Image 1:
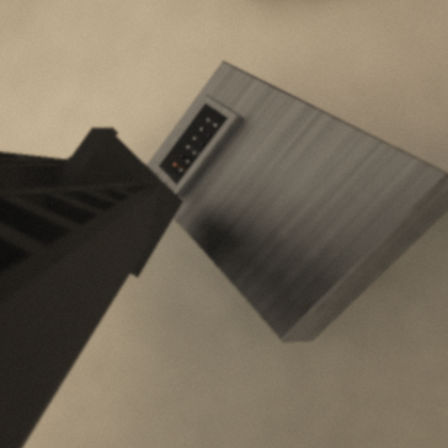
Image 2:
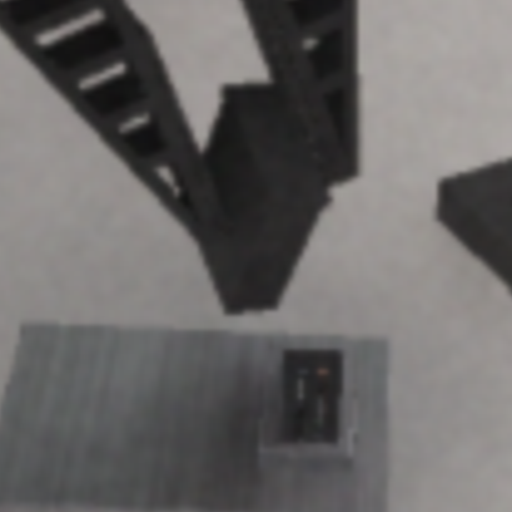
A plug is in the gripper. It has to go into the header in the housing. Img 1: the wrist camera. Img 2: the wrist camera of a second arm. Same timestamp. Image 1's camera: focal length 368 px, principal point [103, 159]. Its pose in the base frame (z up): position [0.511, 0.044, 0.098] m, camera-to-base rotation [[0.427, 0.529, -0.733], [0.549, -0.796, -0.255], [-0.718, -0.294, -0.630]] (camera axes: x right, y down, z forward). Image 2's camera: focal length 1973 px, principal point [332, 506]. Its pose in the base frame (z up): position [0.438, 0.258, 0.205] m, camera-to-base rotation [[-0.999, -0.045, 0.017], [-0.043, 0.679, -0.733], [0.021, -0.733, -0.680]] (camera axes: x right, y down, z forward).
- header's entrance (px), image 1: [191, 143]
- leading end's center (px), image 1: [150, 234]
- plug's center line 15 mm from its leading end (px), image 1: [110, 200]
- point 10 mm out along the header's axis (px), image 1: [168, 130]
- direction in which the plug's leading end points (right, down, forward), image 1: [0.67, 0.61, 0.44]
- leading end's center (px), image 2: [228, 259]
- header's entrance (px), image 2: [310, 395]
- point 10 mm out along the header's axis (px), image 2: [311, 341]
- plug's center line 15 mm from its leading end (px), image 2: [254, 196]
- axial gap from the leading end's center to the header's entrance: 8 mm
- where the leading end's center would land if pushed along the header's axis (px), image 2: [229, 300]
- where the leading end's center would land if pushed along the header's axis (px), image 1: [170, 239]
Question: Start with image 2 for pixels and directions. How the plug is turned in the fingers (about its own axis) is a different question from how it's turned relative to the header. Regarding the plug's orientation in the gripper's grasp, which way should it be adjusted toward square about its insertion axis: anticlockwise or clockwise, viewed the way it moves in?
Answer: Anticlockwise
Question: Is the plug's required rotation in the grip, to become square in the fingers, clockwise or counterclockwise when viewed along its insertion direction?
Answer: Counterclockwise
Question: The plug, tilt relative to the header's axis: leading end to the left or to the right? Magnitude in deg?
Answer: 16° left
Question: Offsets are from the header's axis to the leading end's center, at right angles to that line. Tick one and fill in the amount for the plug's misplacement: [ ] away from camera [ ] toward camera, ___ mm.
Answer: Away from camera, 23 mm
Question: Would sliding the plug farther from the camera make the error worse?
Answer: Yes
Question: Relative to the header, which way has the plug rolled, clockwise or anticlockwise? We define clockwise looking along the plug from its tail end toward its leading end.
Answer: anticlockwise
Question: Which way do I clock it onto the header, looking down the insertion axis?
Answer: Clockwise
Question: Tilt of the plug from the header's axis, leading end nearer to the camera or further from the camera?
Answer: further
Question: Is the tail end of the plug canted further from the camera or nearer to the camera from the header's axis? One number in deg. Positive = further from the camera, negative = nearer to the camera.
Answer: -15
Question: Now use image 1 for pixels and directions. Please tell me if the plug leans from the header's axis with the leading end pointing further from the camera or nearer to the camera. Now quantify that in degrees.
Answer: 12° nearer
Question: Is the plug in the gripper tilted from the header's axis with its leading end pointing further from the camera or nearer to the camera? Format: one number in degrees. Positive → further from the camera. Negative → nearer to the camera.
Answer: -12
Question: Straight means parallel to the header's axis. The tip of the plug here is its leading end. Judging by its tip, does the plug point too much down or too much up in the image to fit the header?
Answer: down
